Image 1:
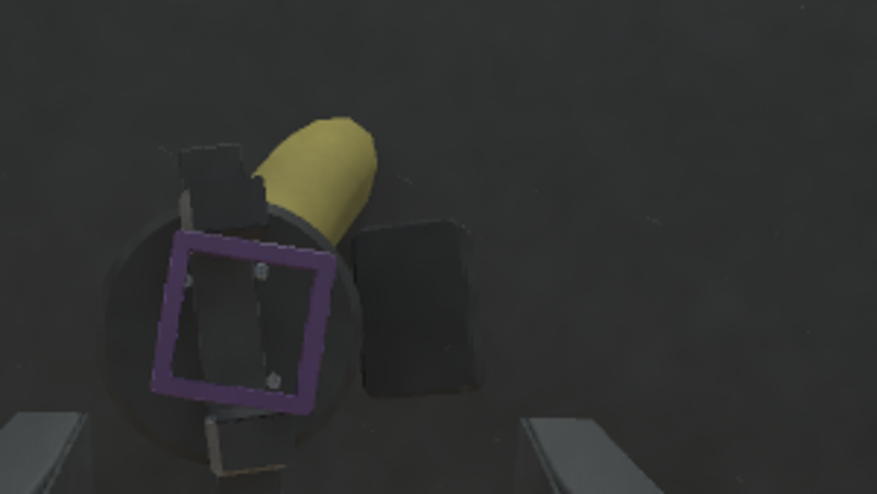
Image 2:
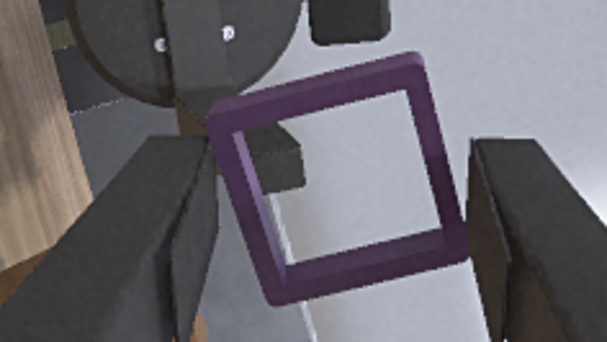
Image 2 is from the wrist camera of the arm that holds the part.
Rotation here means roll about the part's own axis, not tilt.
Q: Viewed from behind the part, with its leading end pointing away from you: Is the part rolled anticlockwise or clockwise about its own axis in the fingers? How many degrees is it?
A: Anticlockwise, 16°
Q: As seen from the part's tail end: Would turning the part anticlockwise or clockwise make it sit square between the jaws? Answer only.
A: Clockwise
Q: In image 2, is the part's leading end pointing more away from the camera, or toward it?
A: Away
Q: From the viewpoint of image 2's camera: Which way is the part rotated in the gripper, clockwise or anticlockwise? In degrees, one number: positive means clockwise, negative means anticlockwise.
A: -16
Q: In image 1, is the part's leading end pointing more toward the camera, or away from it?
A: Toward
